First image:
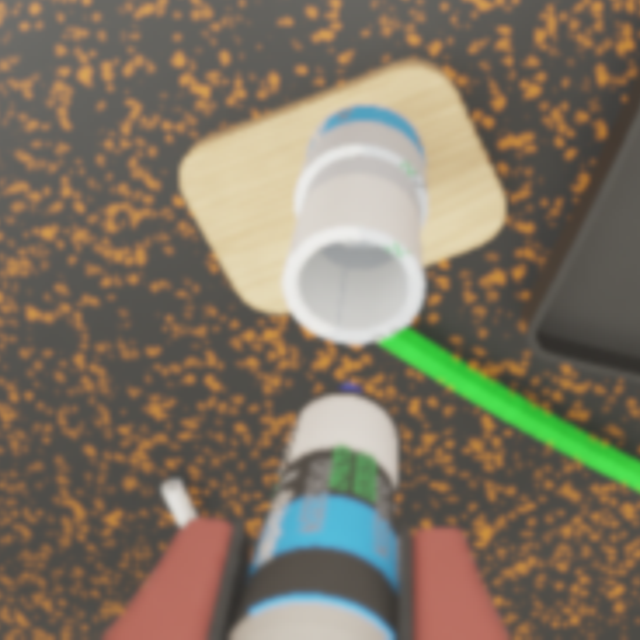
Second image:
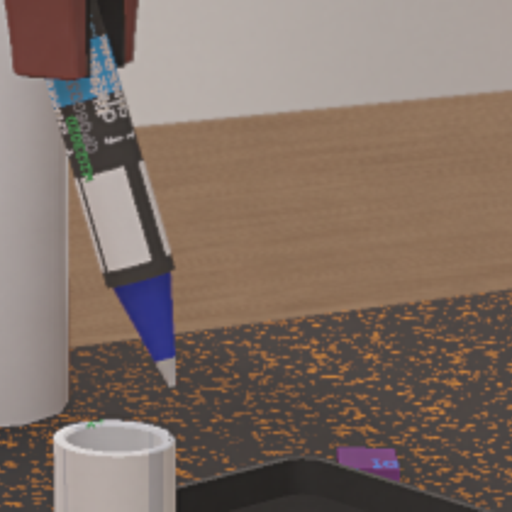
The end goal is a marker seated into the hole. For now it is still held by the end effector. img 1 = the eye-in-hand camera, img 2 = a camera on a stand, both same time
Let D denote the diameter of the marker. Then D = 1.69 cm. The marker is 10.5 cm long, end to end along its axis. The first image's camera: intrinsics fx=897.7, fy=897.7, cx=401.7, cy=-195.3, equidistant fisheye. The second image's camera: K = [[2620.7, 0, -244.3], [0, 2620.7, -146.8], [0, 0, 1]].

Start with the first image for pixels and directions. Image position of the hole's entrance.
(353, 288)

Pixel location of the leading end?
(351, 386)

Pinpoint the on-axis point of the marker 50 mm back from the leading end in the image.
(337, 490)

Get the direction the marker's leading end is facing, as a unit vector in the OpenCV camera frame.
[-0.01, 0.31, 0.95]

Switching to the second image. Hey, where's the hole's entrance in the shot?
(114, 437)

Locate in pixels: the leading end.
(172, 386)

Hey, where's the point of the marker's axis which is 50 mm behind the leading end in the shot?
(111, 178)

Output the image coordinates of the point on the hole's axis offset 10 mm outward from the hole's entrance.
(113, 395)

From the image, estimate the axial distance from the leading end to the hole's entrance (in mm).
14.4 mm

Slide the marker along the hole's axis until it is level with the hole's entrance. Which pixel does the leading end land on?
(173, 446)

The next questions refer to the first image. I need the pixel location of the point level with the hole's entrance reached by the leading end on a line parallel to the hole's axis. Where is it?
(354, 347)

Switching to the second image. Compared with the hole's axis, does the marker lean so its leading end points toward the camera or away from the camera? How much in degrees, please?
Toward, 9 degrees

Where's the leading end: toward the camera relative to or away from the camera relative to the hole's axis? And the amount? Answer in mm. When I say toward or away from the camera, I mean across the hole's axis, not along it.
Toward, 6.5 mm

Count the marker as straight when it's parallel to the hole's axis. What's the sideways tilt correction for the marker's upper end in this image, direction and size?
Right, 16°

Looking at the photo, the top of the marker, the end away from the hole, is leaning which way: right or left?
left

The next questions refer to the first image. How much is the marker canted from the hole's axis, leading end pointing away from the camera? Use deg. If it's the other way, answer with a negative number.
+18

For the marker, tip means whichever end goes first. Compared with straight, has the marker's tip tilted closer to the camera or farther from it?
Farther from the camera.
